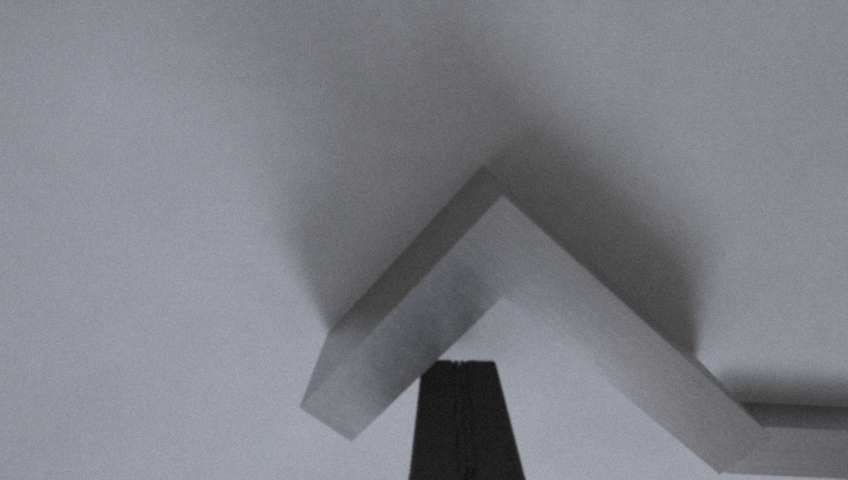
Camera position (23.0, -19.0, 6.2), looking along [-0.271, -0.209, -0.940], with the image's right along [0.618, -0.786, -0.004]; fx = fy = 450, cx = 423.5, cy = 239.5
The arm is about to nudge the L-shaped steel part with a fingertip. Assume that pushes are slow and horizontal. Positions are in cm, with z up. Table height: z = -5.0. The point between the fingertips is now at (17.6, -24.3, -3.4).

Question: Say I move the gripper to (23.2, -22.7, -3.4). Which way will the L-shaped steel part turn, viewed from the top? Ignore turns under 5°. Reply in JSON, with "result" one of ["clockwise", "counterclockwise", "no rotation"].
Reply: {"result": "clockwise"}

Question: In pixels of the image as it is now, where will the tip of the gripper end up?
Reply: (564, 182)

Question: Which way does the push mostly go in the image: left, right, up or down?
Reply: up

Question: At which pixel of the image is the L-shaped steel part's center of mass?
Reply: (525, 316)

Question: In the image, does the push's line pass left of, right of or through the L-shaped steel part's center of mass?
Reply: Left of it

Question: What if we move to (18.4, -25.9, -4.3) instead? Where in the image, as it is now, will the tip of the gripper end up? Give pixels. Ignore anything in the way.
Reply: (517, 375)
